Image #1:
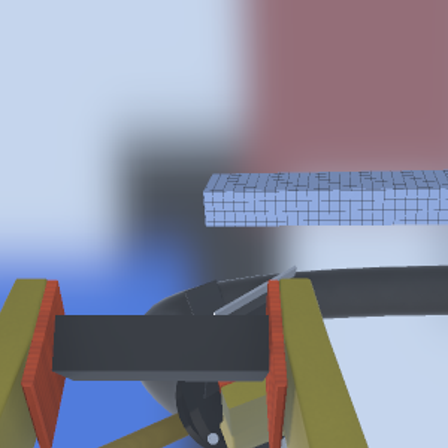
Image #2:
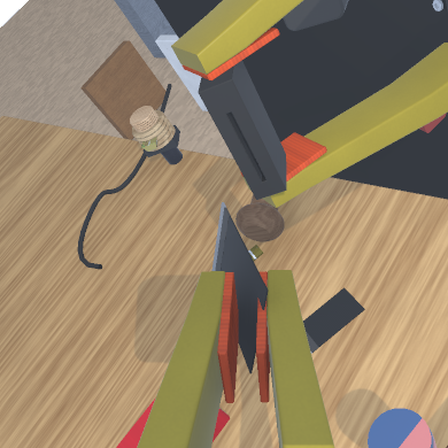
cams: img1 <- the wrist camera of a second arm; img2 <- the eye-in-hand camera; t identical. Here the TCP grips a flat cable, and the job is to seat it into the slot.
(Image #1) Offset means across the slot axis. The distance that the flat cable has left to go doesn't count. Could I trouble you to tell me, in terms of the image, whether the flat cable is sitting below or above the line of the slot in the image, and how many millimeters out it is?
Above, 18.9 mm

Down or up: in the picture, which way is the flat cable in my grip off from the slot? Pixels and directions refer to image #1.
up

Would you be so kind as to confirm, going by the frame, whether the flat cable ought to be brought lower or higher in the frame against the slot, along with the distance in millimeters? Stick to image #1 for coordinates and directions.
Lower, 18.9 mm

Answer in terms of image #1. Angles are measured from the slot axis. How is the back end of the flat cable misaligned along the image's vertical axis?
Tilted down

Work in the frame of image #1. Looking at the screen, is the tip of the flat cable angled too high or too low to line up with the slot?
Too high

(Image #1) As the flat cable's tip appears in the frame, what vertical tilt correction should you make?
Tip tilted down

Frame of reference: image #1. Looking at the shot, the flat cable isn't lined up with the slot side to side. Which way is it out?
Right

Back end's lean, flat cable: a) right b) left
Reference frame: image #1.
b
